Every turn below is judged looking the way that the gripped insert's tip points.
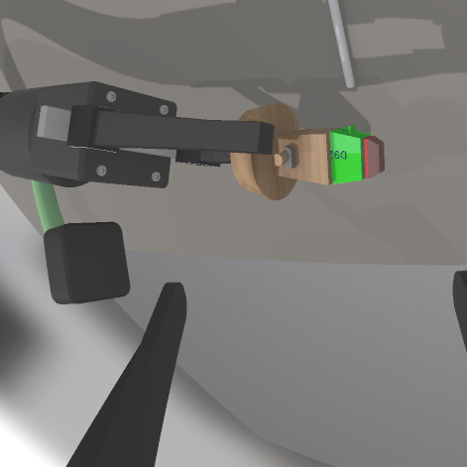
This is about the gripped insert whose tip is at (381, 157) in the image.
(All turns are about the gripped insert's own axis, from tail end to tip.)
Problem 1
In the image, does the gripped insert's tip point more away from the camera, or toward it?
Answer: toward
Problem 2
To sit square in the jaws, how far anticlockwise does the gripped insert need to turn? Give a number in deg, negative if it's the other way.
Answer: +18
